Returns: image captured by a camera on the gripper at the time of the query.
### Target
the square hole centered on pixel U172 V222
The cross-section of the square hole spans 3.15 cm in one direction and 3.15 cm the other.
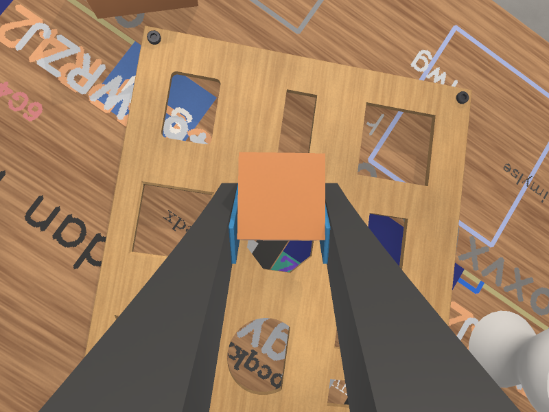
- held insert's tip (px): (276, 208)
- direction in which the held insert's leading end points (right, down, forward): [-0.04, 0.09, 1.00]
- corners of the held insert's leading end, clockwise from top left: (245, 176), (308, 177), (308, 240), (244, 240)
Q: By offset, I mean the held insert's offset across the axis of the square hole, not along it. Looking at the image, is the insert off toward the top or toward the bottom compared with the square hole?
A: It's off toward the top of the image.
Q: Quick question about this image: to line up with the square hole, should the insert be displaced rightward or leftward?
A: It should be displaced leftward.
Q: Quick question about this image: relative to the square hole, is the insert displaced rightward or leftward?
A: It's displaced rightward.
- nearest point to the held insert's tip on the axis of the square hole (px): (171, 222)
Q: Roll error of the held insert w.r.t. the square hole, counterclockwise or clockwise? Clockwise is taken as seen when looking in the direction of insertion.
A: counterclockwise
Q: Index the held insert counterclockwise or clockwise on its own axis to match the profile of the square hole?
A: clockwise
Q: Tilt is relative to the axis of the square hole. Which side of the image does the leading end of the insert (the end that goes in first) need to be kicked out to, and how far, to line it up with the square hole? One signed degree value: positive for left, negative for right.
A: 5°
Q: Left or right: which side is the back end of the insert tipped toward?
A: Left
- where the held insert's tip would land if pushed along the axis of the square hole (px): (276, 209)
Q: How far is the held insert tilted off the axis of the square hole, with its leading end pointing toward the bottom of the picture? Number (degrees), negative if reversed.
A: 1
